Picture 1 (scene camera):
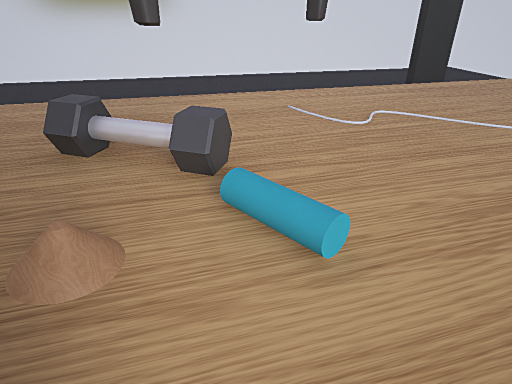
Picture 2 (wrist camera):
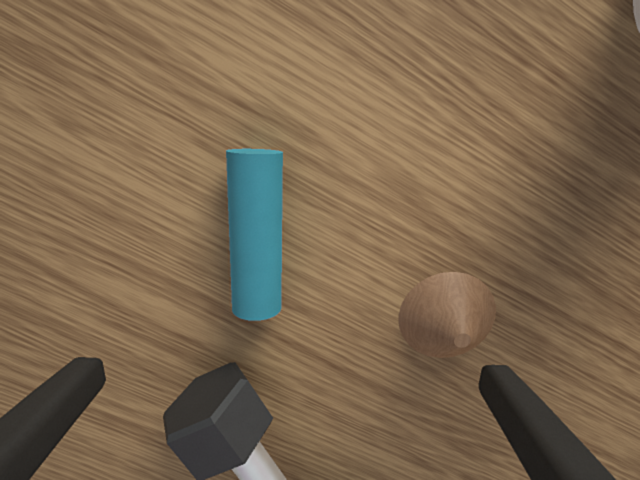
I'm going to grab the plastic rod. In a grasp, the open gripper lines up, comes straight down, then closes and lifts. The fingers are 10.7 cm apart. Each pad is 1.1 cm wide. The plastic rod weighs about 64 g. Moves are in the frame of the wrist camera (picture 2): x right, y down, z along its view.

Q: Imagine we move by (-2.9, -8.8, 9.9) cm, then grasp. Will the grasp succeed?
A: Yes

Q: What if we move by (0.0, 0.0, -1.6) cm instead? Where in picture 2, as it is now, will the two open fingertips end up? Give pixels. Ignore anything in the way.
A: (65, 394) and (508, 402)

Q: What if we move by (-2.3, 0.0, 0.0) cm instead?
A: (24, 370) and (400, 377)

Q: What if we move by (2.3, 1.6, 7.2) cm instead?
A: (239, 351) and (462, 355)

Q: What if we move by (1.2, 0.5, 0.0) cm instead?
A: (145, 388) and (519, 395)

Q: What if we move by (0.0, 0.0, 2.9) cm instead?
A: (150, 343) and (445, 348)
